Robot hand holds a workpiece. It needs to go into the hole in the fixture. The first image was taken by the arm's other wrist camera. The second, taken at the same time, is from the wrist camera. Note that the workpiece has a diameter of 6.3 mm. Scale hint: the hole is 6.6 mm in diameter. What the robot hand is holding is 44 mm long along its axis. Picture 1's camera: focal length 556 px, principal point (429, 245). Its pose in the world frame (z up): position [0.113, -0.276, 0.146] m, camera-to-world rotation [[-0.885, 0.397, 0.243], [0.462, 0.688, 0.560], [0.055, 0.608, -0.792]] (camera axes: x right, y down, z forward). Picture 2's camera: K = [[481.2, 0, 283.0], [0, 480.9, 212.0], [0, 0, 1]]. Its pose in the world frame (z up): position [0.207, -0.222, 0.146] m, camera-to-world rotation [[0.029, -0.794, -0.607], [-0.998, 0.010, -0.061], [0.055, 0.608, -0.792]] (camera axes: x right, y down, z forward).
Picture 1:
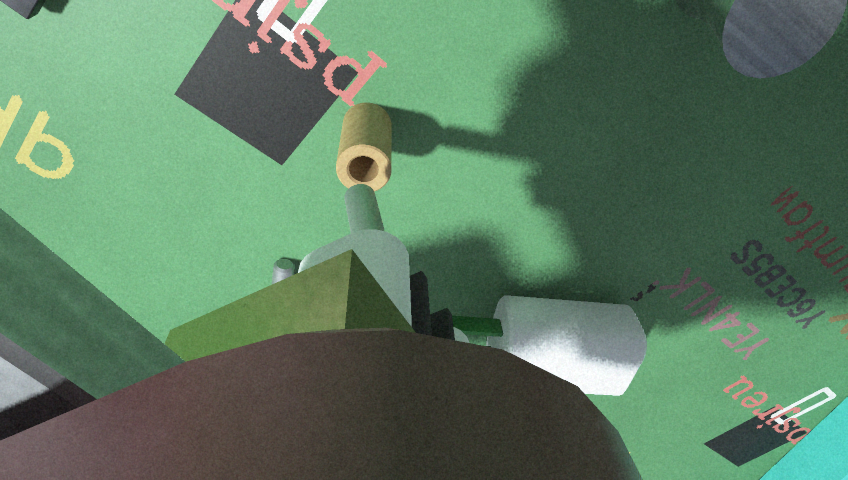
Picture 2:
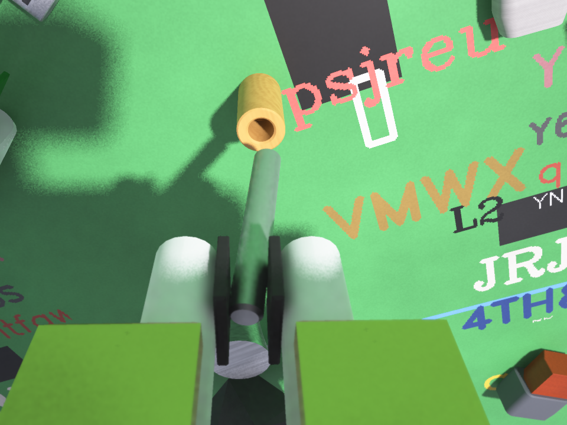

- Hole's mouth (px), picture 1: (363, 170)
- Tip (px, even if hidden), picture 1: (359, 194)
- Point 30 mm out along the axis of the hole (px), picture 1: (357, 253)
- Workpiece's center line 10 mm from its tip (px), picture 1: (366, 224)
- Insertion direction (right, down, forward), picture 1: [-0.05, -0.61, 0.79]
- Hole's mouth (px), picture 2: (261, 131)
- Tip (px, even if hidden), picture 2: (267, 157)
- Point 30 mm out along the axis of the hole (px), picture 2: (263, 201)
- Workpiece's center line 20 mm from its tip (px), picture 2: (259, 218)
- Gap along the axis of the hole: 12.3 mm
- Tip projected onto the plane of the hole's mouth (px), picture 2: (266, 132)
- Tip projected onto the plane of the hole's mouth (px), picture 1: (361, 165)
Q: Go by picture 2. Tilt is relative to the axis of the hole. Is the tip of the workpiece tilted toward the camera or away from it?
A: toward
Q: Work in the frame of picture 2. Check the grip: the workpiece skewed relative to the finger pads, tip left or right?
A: Right
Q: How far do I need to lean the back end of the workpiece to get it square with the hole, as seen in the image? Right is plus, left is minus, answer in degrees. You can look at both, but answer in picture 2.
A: 7.0°
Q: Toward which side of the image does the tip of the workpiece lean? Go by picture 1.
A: Left
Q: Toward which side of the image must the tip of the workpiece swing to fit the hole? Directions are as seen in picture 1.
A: Right
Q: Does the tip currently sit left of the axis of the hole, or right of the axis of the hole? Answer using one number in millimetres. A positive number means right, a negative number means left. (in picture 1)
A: -0.5
